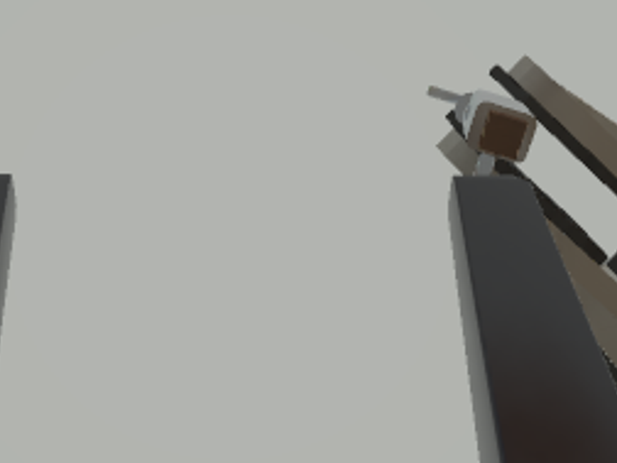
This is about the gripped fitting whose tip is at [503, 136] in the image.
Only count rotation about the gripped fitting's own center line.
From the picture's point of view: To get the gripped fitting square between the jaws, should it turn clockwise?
Yes
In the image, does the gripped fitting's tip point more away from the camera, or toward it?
Toward
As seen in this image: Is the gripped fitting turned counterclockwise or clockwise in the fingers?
Counterclockwise
